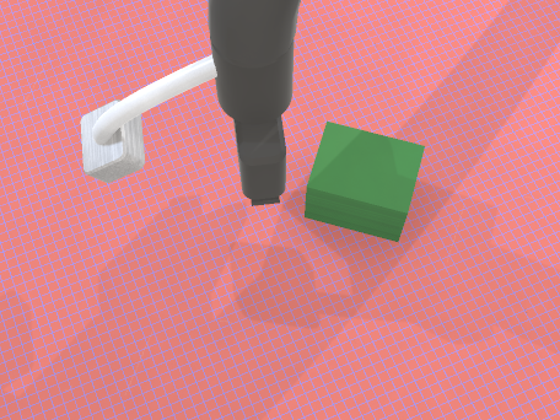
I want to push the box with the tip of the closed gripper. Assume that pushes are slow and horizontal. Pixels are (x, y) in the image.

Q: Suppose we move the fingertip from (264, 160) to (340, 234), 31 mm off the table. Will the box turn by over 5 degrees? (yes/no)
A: yes
